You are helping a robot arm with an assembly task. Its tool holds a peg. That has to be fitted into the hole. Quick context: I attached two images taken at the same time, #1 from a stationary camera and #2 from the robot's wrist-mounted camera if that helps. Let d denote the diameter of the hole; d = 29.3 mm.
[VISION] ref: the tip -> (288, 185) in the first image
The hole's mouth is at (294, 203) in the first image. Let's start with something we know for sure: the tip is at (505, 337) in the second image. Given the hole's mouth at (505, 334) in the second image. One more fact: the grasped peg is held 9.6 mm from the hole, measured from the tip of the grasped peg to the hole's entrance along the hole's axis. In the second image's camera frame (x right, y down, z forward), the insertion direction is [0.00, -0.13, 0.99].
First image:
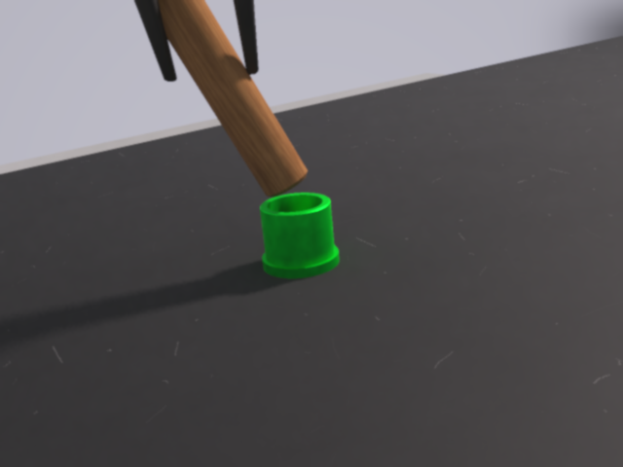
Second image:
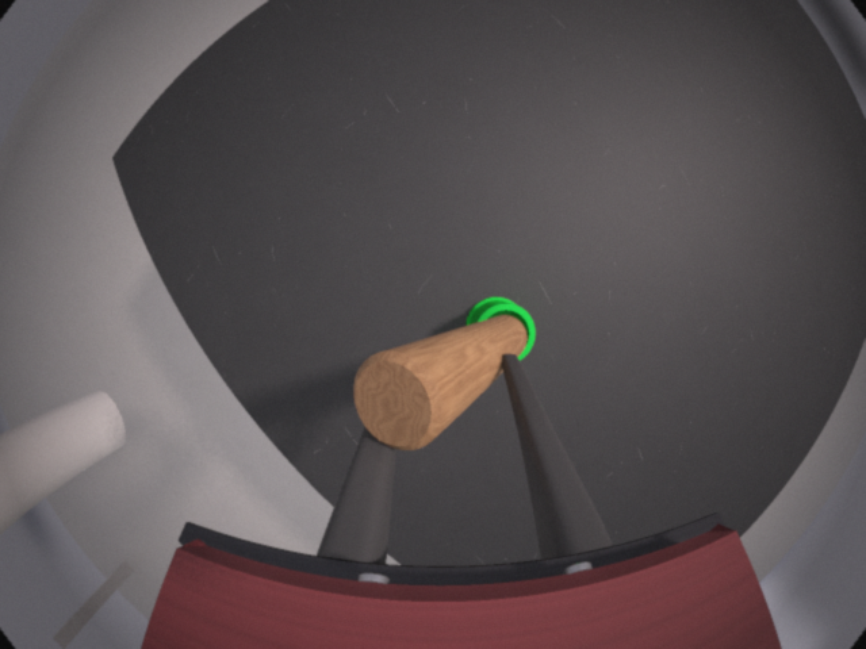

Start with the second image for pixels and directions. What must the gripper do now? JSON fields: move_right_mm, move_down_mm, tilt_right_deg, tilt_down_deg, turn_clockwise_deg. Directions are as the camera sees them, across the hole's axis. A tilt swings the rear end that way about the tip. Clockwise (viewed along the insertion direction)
{"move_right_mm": 2.4, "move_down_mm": 0.1, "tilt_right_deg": 25, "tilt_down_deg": 1, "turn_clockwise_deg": 0}
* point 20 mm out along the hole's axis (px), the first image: (291, 166)
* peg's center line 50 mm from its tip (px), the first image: (236, 102)
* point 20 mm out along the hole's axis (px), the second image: (513, 340)
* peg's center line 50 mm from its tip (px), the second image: (478, 353)
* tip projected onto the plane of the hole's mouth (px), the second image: (501, 334)
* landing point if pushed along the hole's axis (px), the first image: (290, 203)
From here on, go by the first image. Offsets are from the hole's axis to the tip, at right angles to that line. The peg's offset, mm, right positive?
-2 mm
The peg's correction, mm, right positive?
2 mm
